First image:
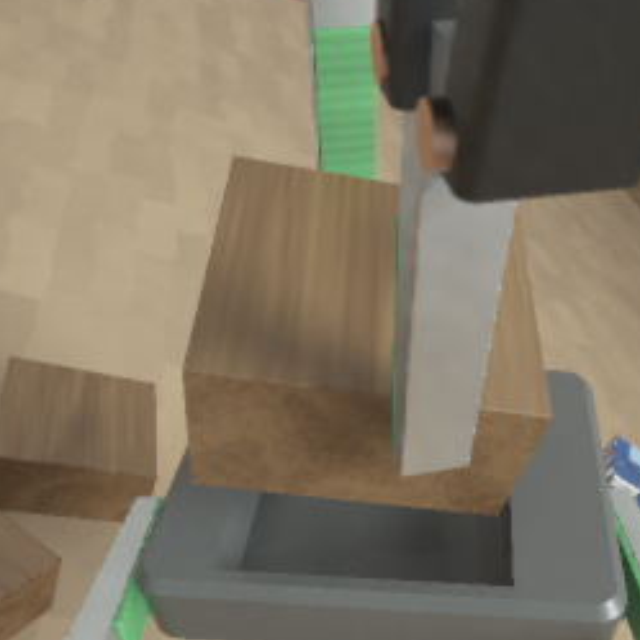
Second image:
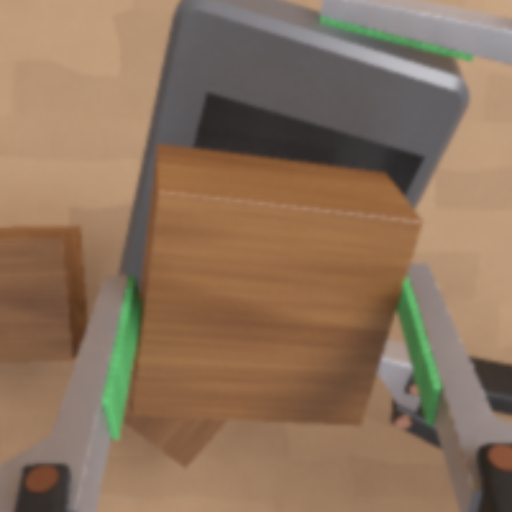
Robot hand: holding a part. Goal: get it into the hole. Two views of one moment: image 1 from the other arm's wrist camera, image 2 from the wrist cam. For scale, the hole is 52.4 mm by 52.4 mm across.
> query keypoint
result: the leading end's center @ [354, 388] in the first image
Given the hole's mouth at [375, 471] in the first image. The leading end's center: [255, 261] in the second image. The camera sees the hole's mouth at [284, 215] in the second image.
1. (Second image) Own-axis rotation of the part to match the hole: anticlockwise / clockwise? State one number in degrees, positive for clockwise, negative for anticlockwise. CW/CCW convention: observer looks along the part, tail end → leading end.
6
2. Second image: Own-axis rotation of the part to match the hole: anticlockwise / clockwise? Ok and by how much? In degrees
6° clockwise
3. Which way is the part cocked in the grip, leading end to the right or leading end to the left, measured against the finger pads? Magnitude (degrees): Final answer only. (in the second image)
7° left
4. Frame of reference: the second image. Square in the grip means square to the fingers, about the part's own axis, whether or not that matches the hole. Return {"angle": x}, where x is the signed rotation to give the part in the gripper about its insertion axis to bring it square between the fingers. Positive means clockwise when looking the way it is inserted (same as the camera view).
{"angle": -12}
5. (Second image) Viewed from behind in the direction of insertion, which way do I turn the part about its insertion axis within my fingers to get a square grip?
Anticlockwise
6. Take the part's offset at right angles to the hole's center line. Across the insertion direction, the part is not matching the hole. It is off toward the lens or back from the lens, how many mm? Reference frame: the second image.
Back from the lens, 2.6 mm.
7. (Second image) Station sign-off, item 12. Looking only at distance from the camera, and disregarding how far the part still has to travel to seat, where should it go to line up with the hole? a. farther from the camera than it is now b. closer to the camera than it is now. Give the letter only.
b
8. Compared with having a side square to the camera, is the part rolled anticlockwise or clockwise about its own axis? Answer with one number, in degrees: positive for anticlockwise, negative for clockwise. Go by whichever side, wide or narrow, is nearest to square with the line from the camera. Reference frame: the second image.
-23
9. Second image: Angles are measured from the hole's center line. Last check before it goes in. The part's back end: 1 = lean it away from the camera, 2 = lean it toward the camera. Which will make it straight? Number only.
1
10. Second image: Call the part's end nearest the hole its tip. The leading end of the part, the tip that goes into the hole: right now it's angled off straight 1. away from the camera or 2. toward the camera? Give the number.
1
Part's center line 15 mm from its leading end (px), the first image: [366, 327]
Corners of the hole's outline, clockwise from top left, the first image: [271, 384], [506, 392], [513, 586], [210, 569]
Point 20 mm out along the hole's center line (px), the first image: [371, 390]
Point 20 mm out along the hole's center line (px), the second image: [281, 265]
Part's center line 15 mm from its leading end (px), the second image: [264, 294]
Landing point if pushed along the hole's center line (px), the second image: [259, 221]
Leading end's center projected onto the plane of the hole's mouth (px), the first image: [359, 451]
